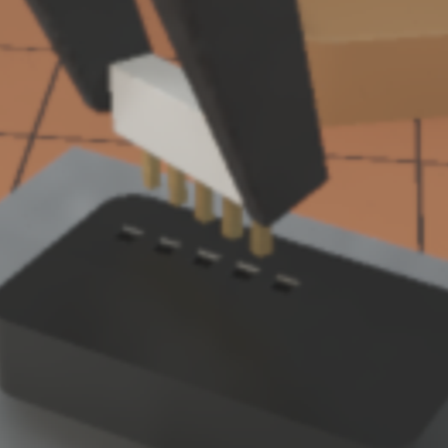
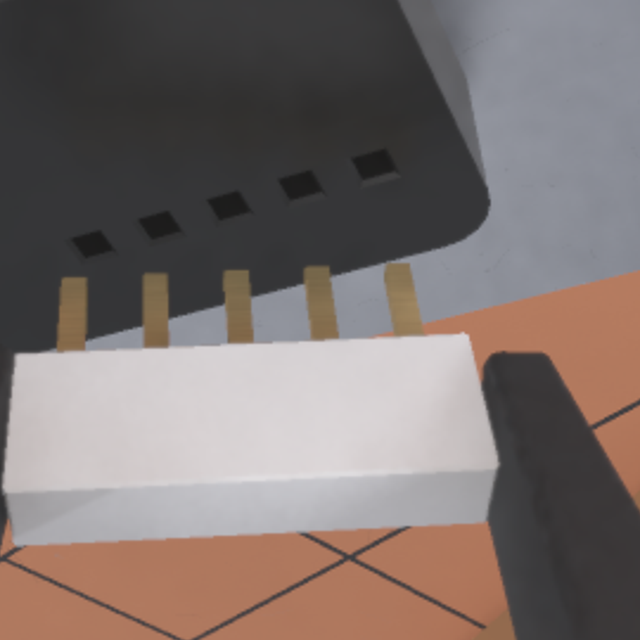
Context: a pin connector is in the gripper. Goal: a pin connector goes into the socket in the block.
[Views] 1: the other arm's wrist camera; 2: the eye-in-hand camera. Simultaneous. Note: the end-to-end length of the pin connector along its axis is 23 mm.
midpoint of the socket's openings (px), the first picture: (203,259)
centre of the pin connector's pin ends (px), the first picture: (205,217)
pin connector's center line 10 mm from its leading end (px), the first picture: (203,167)
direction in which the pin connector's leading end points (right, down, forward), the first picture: [-0.04, 0.83, 0.56]
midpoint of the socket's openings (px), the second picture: (228,209)
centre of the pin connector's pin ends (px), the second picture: (236,278)
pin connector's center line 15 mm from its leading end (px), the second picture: (245,417)
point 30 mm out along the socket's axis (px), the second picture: (220,486)
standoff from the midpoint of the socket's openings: 7.8 mm
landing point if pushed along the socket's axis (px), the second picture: (237,216)
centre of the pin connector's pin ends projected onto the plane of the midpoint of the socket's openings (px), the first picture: (204,254)
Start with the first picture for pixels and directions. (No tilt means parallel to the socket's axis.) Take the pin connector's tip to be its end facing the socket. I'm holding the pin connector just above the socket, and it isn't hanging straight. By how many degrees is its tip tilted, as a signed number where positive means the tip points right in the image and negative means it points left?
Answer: 2°
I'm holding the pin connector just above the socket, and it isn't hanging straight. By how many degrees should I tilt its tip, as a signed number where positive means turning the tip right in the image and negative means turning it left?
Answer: -2°
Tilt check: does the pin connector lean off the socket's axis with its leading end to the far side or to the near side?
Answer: near side
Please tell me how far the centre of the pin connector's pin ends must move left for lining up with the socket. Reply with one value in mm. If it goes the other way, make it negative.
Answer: 0.3
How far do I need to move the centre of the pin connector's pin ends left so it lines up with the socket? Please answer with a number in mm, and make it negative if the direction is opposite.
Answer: 0.3
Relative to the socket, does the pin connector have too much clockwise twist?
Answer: Yes.
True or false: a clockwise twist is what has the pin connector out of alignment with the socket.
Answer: True
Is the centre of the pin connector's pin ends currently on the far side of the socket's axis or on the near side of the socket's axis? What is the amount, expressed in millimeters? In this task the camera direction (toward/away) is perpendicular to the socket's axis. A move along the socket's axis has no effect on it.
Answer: far side, 1.4 mm
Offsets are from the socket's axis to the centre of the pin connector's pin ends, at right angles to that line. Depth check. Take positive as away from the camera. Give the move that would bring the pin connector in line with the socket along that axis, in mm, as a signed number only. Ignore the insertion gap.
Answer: -1.4
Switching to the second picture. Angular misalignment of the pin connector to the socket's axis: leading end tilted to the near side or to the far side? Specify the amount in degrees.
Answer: near side, 1°
